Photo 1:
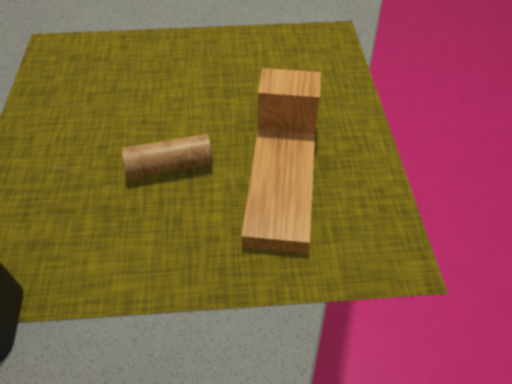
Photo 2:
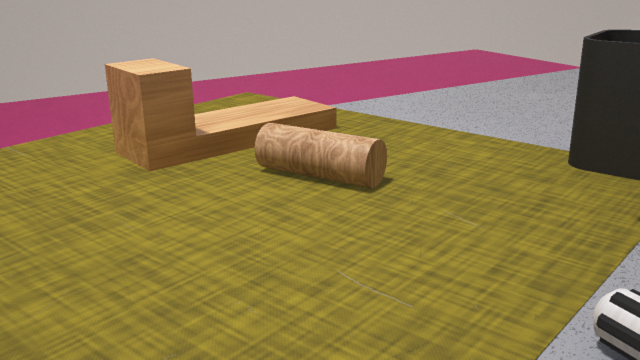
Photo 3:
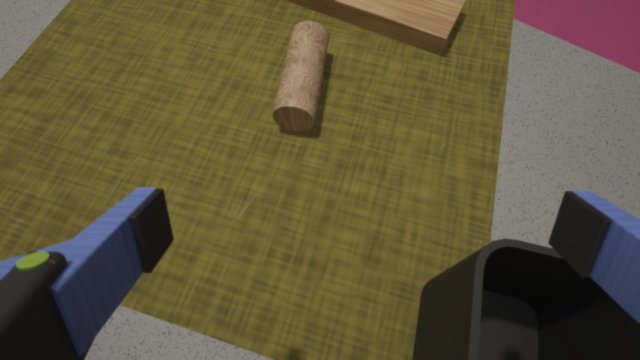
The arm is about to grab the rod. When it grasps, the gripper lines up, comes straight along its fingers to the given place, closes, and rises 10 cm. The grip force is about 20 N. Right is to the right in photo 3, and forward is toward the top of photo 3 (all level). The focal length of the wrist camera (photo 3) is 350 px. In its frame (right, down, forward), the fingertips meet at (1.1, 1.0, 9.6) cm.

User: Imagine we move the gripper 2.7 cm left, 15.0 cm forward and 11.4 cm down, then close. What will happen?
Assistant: It's held firmly, and lifts cleanly.

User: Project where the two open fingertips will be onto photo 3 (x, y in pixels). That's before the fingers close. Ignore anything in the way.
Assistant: (230, 76) and (370, 77)

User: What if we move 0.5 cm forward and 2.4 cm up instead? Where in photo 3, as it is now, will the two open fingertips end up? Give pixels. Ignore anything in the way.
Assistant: (130, 155) and (614, 158)

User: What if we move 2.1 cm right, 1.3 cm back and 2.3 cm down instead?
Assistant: (256, 276) and (588, 279)

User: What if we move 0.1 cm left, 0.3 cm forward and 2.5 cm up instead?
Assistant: (124, 161) and (617, 163)

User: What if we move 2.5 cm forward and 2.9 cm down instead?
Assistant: (212, 178) and (489, 179)

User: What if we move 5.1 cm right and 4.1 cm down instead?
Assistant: (345, 250) and (626, 252)
